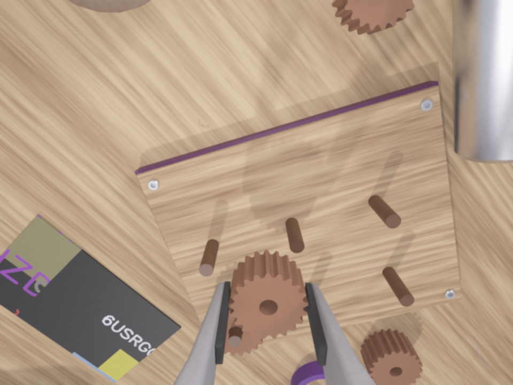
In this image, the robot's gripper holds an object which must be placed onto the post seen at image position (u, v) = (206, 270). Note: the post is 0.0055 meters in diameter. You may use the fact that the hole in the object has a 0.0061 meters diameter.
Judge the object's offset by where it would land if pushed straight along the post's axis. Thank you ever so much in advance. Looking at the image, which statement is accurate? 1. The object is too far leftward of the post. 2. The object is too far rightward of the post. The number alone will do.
2
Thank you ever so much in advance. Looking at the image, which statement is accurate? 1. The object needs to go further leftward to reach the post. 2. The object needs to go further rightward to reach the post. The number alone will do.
1
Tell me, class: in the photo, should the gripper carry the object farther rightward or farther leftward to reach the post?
It should carry it farther leftward.
